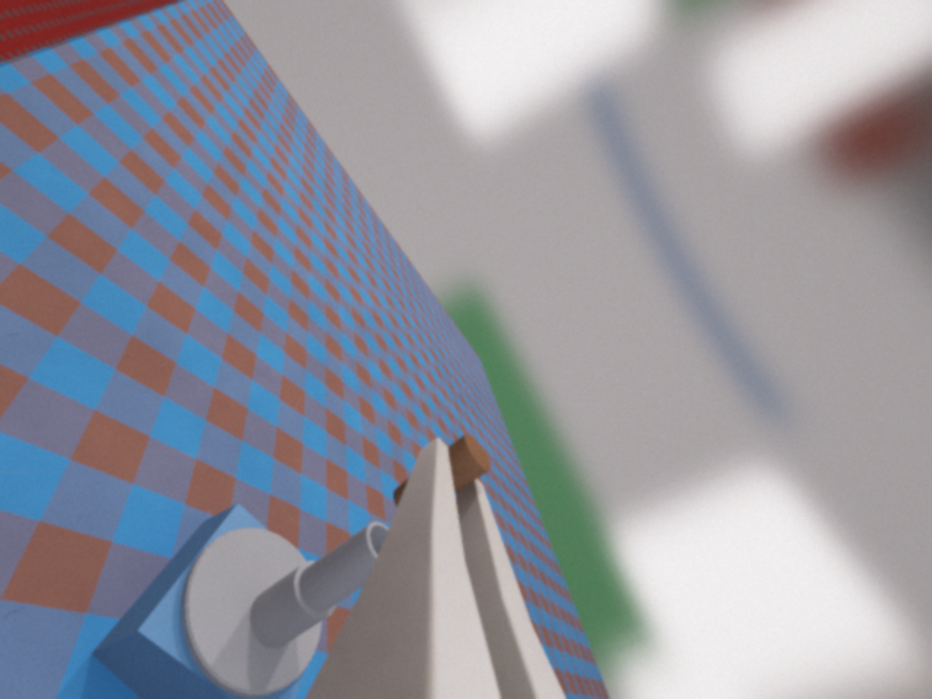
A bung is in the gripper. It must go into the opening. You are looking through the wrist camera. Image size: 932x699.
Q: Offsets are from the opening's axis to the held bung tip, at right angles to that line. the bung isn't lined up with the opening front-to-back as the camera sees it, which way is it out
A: forward, toward the camera

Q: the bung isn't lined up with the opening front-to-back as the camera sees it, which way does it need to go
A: back, away from the camera

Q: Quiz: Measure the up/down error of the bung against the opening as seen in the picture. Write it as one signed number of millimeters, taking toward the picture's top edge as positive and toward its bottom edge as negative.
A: +7 mm
